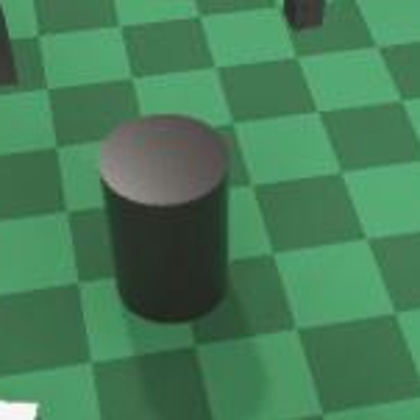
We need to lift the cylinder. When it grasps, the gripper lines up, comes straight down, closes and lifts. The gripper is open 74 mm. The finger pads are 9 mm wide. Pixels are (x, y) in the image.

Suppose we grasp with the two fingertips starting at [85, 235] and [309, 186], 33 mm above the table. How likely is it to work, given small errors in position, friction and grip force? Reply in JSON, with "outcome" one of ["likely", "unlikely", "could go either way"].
{"outcome": "likely"}
